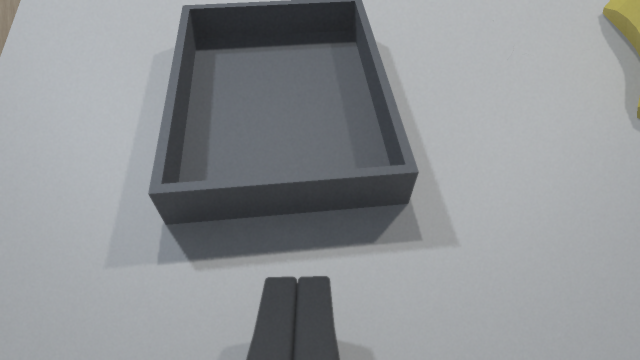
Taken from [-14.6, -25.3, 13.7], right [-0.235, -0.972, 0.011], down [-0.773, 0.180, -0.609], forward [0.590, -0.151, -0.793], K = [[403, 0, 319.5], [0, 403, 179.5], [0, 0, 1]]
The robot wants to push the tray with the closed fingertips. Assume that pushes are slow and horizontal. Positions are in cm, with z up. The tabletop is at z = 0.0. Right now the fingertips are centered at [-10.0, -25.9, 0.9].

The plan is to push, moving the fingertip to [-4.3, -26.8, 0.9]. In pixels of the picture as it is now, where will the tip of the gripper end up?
[292, 168]

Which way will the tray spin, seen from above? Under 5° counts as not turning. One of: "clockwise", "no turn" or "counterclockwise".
no turn
